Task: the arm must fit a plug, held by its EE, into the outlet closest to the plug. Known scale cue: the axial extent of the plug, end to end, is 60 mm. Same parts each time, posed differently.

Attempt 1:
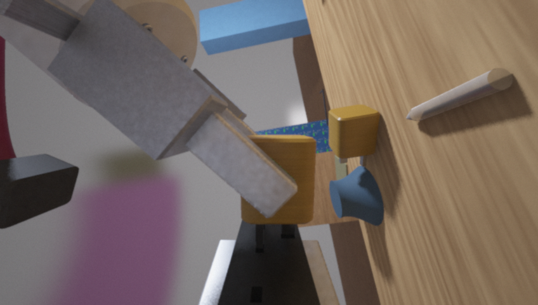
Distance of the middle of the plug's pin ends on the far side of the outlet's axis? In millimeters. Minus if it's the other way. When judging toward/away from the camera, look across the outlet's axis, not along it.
0
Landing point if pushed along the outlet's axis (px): (275, 236)

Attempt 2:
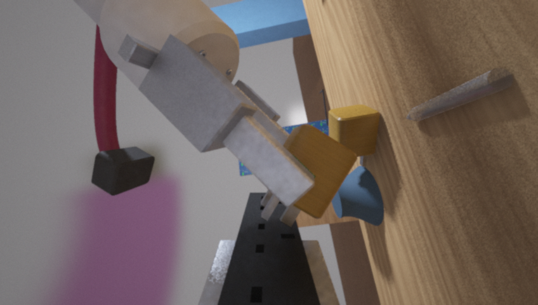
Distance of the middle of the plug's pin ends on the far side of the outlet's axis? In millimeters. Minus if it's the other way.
8
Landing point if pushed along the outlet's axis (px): (275, 229)

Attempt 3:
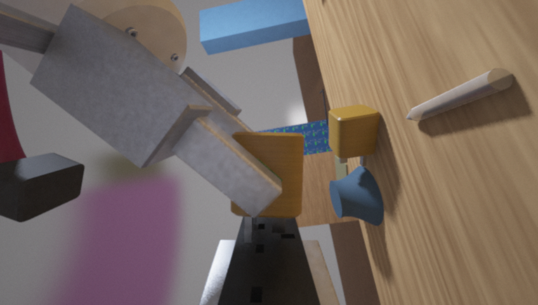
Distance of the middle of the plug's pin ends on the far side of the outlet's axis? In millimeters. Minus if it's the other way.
0
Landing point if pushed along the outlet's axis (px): (266, 236)

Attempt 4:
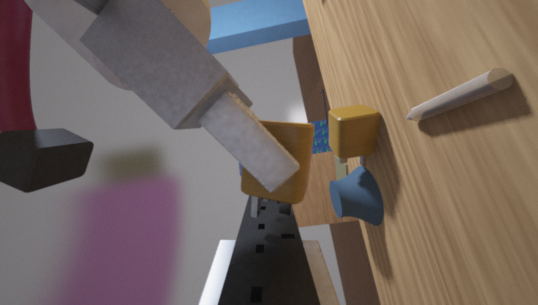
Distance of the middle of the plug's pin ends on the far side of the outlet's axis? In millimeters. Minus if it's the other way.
12
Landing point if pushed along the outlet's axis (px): (274, 225)
